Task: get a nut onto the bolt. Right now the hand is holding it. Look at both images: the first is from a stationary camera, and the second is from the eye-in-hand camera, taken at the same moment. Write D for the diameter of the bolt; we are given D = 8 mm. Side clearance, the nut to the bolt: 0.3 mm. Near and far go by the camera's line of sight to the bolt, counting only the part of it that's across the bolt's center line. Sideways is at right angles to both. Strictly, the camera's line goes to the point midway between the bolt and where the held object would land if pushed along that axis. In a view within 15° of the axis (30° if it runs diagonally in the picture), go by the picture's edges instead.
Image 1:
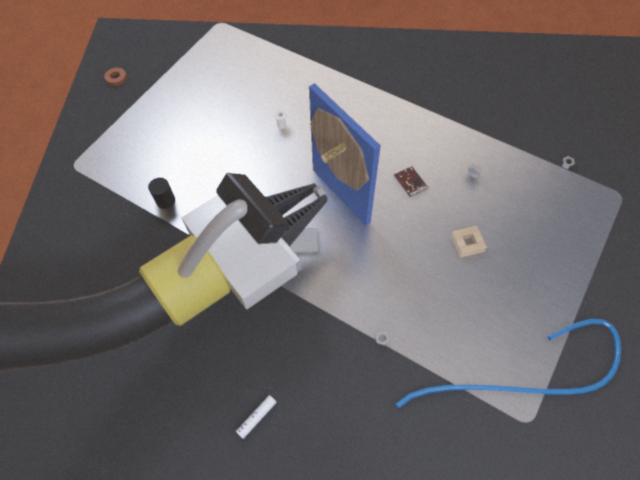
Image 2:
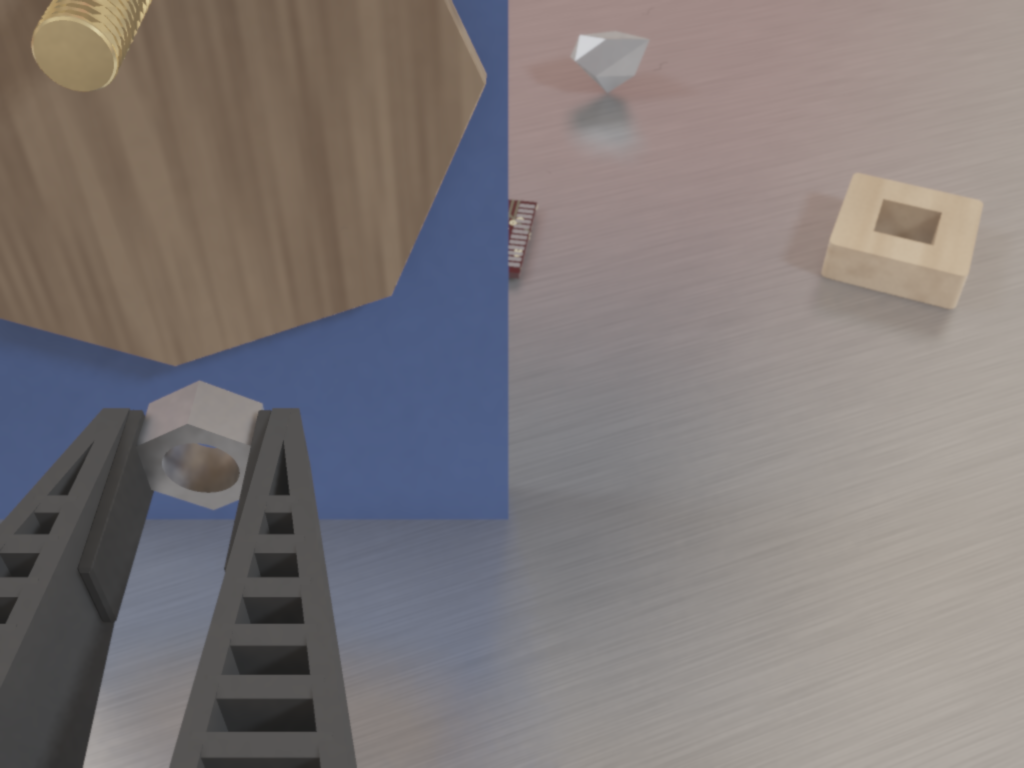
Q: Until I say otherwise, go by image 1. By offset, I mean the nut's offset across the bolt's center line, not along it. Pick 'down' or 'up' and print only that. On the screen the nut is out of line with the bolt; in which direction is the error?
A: down
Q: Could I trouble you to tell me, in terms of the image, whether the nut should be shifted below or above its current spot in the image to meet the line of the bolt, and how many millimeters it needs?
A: Above, 27 mm
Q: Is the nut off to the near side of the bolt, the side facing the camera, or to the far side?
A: far
